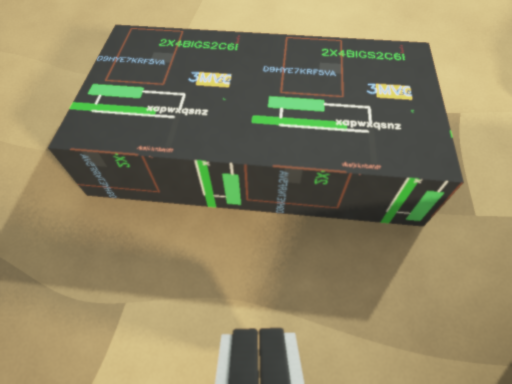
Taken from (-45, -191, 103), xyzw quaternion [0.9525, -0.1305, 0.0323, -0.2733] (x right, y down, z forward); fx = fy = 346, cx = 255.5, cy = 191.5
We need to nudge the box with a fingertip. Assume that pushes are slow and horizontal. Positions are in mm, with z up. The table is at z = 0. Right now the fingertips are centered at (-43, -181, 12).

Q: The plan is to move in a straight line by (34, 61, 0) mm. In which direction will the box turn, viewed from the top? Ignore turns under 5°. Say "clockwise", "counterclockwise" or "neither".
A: counterclockwise
